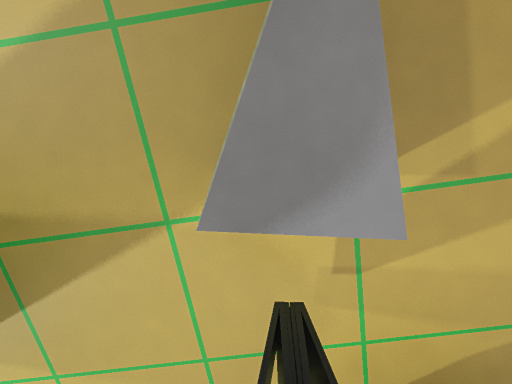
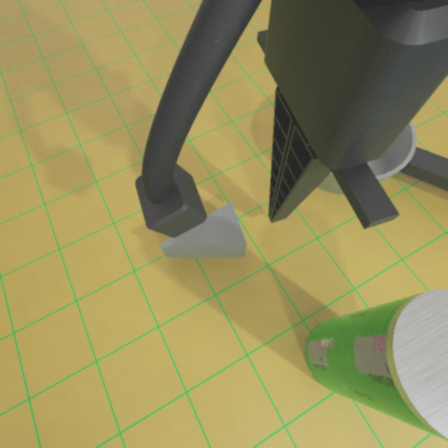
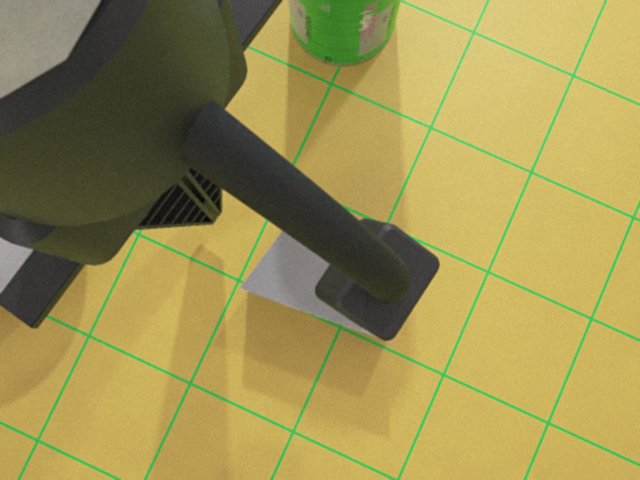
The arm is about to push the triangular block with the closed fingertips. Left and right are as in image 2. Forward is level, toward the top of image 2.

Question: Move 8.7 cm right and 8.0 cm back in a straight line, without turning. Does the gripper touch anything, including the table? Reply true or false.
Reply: true
